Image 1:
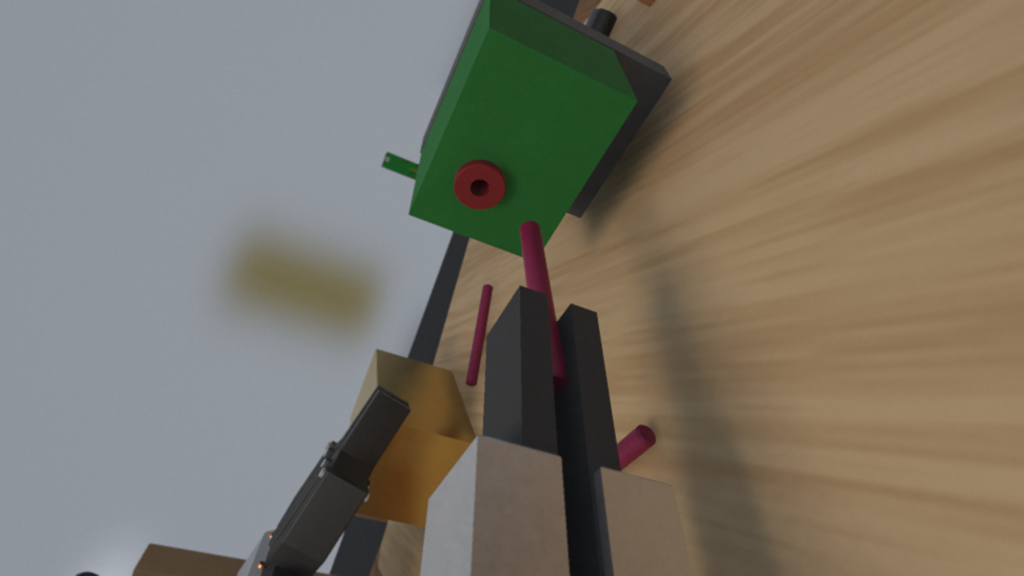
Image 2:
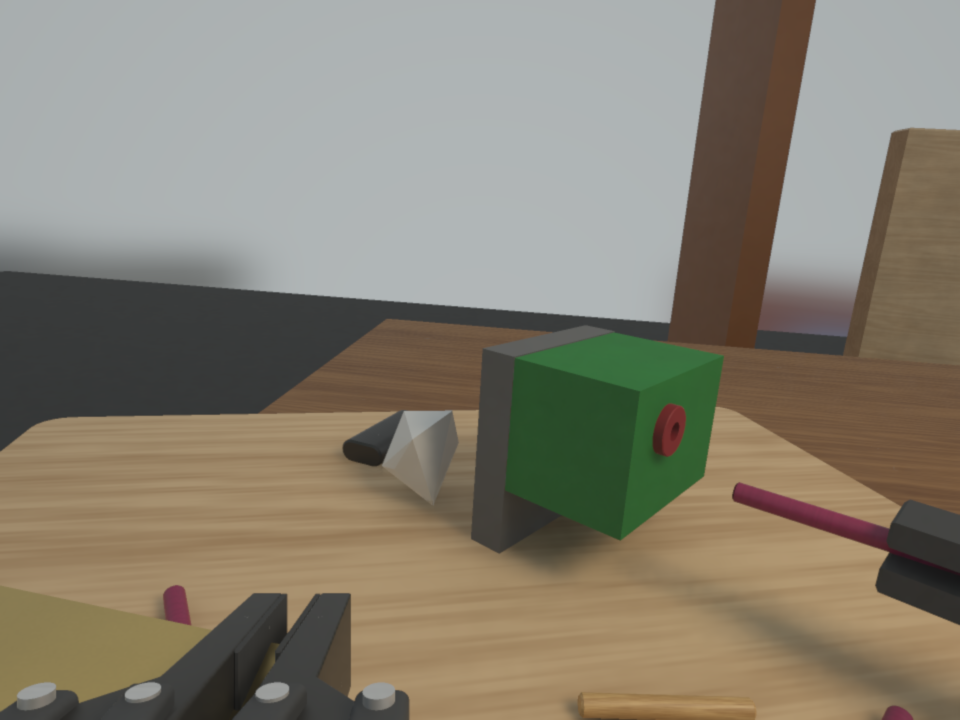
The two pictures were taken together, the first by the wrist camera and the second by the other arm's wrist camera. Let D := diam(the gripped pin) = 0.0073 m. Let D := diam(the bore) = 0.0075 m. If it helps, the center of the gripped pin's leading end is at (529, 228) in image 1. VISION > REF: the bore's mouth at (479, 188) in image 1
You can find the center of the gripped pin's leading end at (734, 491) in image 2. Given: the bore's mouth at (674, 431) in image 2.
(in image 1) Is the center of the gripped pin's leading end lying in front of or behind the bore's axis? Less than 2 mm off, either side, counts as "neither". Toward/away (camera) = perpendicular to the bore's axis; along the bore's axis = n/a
Behind
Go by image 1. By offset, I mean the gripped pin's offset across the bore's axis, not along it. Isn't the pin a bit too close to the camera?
No
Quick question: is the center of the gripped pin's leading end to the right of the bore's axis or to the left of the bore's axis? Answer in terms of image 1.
Right
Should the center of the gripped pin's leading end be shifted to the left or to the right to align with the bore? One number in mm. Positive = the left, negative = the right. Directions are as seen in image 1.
+18
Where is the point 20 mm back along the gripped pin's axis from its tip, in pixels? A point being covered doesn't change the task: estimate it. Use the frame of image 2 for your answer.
(794, 510)
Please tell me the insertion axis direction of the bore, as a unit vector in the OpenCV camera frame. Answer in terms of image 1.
[-0.02, -0.65, 0.76]
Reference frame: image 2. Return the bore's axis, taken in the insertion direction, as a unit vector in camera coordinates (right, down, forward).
[-0.75, -0.21, 0.62]
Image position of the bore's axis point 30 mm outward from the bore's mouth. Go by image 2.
(758, 456)
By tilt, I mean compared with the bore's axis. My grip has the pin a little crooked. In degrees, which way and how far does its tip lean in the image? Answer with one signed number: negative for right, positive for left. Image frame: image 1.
1.7°
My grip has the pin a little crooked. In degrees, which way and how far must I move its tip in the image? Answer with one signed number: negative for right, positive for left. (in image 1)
-1.7°
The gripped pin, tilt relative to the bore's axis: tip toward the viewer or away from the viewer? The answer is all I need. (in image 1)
Away
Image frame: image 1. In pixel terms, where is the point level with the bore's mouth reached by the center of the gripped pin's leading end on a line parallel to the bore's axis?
(527, 194)
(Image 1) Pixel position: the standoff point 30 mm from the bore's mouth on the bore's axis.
(478, 233)
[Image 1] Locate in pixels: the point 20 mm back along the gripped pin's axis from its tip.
(534, 260)
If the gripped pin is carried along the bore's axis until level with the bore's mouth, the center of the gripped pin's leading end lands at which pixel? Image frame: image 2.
(674, 470)
